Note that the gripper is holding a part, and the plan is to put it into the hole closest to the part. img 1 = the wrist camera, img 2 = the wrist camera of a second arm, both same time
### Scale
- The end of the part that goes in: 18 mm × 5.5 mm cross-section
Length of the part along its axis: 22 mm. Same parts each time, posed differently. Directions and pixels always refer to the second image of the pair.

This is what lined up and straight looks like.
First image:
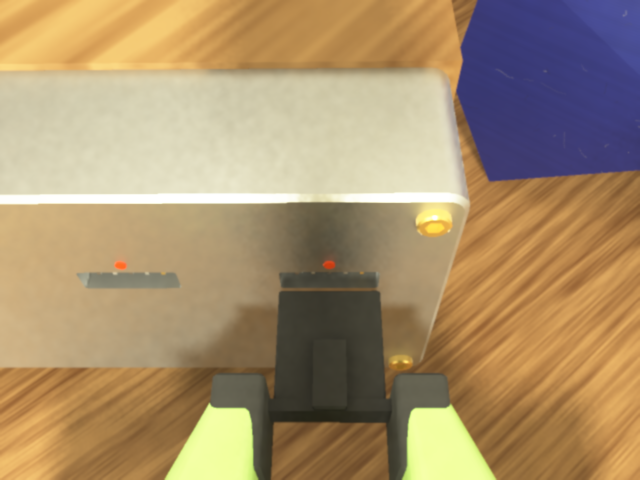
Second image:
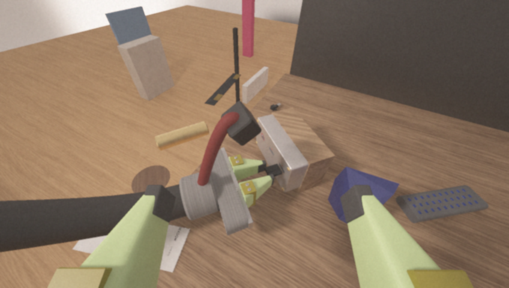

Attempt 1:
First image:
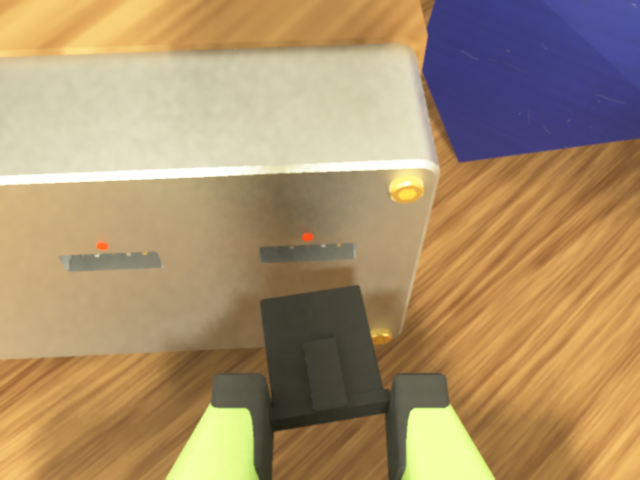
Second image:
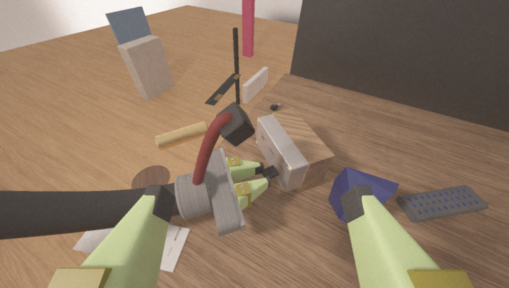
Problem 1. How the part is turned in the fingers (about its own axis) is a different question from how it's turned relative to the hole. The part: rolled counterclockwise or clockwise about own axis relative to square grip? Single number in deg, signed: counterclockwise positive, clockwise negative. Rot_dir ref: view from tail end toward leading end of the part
0
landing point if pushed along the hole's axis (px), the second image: [281, 168]

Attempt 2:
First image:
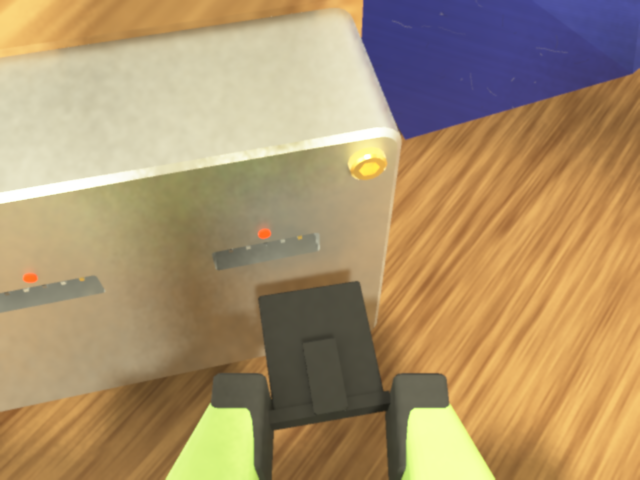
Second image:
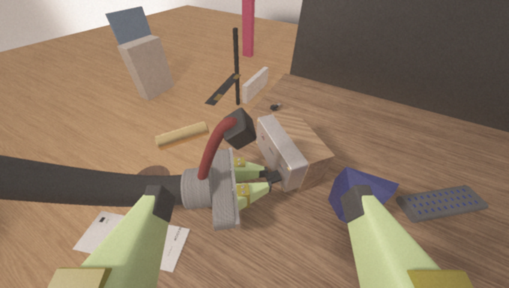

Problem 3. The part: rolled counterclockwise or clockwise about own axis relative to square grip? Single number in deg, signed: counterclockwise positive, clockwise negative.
-1
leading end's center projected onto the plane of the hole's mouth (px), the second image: [282, 174]

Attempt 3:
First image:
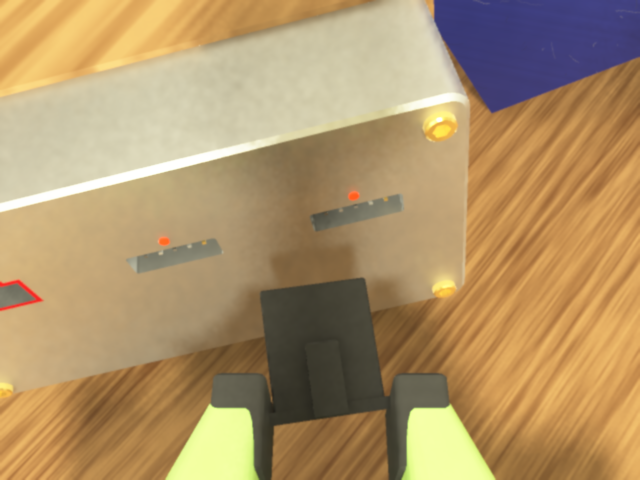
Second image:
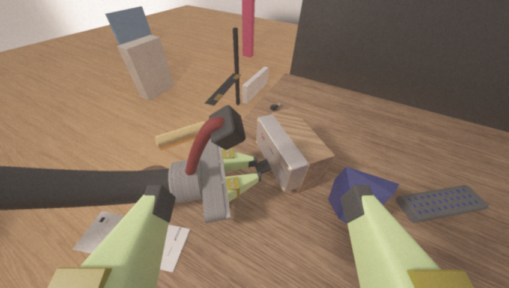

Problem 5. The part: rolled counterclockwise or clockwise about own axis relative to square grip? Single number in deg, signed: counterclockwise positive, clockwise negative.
-3
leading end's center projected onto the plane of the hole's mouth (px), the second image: [279, 160]

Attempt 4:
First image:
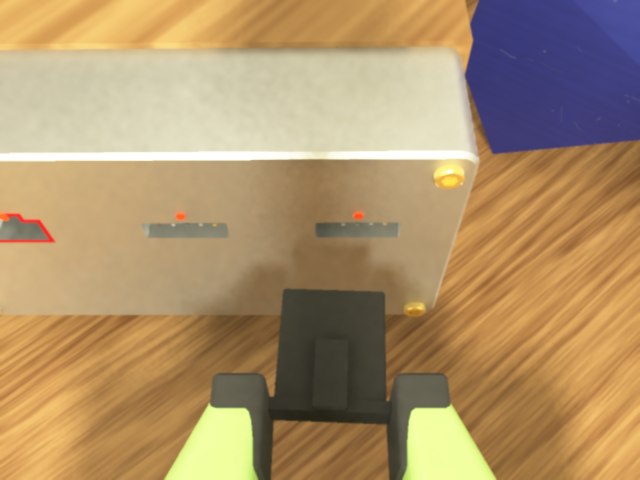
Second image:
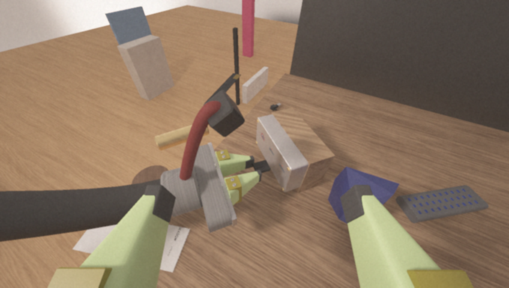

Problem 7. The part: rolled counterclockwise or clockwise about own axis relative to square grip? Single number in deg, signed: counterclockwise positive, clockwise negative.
0
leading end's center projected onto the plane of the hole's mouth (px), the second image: [281, 161]
